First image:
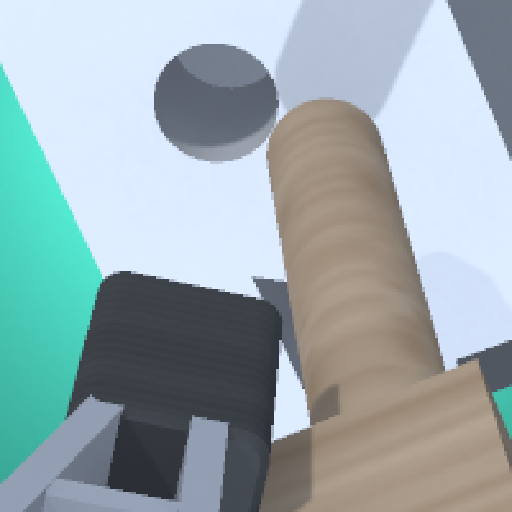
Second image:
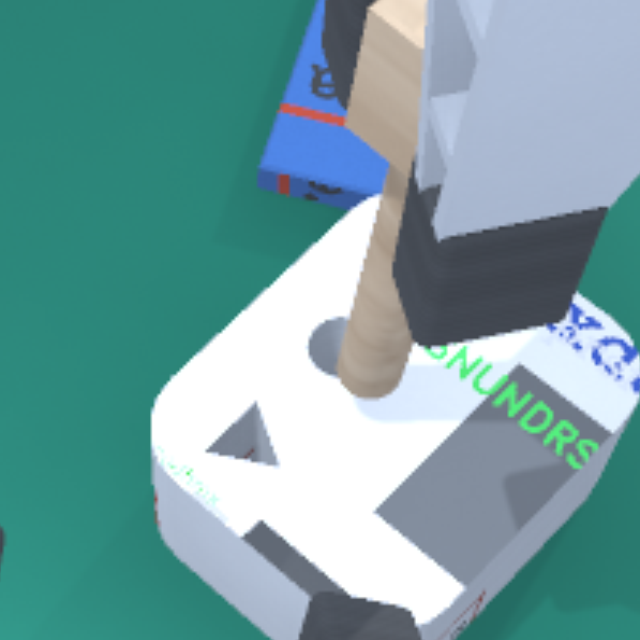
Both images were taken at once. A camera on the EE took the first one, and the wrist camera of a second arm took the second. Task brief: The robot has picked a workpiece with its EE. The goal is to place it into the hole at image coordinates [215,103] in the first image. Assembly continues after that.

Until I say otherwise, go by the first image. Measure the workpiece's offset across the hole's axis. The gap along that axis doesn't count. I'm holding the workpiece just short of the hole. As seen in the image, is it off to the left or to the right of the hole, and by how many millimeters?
To the right, 8.7 mm

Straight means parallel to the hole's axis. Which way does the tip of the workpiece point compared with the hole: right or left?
Left

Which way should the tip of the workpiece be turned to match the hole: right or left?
Right

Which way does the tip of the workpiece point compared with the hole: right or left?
Left
